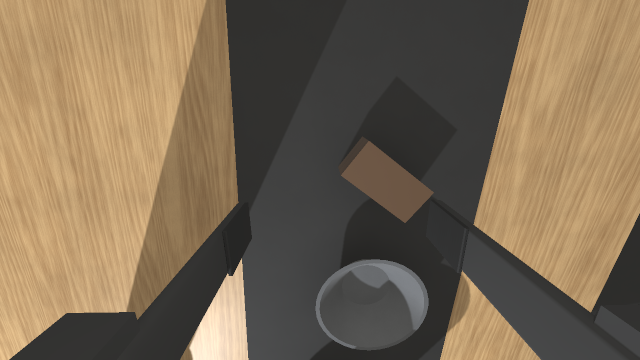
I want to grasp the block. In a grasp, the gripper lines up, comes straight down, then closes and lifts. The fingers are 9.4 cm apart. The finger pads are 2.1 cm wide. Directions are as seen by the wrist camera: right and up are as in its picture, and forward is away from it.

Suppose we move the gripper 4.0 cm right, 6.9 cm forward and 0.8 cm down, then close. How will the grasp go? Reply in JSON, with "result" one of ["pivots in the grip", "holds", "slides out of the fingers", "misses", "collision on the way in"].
{"result": "slides out of the fingers"}

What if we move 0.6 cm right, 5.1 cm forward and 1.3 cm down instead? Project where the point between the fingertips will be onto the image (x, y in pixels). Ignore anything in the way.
(341, 224)

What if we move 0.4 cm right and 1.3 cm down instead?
(347, 244)
